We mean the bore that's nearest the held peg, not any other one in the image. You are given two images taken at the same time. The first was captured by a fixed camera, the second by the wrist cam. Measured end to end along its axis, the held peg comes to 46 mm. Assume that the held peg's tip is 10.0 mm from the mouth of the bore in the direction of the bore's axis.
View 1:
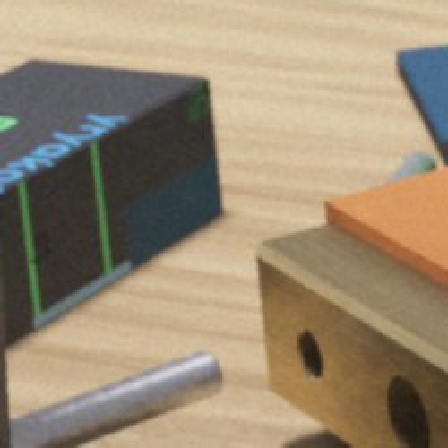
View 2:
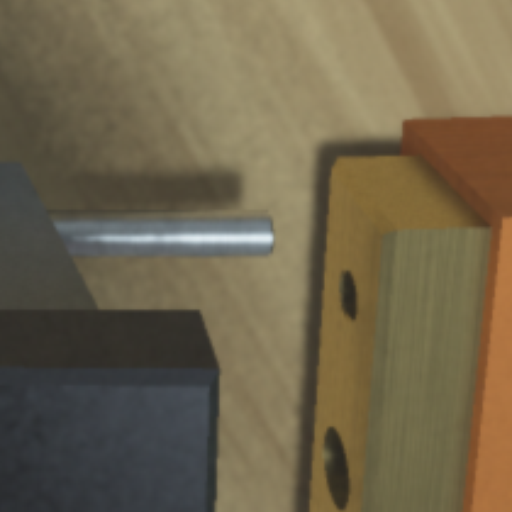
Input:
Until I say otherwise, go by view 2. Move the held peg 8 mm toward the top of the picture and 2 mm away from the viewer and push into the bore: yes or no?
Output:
No. That move goes the wrong way. Swing the held peg's rear end 3° toward the viewer, pivoting on its leading end. Move the held peg 8 mm toward the bottom of the picture and 2 mm away from the viewer. Then push it straight in.
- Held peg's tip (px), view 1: (213, 371)
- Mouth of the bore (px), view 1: (310, 355)
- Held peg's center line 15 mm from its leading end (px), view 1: (107, 410)
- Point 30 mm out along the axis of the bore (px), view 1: (94, 420)
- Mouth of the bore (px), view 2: (348, 295)
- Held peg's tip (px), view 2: (269, 233)
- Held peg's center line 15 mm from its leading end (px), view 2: (152, 233)
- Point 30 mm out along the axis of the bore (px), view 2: (116, 301)
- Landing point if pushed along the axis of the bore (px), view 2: (347, 231)
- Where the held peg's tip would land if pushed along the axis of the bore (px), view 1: (282, 350)
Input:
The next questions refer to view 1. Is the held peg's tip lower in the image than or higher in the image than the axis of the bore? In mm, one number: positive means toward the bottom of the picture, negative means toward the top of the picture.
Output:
-2
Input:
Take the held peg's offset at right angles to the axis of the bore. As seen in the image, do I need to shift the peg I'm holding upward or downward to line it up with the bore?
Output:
downward
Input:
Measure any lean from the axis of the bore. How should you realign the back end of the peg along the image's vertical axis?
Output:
Tilt it up
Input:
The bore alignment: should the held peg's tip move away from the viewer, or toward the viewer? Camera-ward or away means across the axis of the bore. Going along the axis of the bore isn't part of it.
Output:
Toward
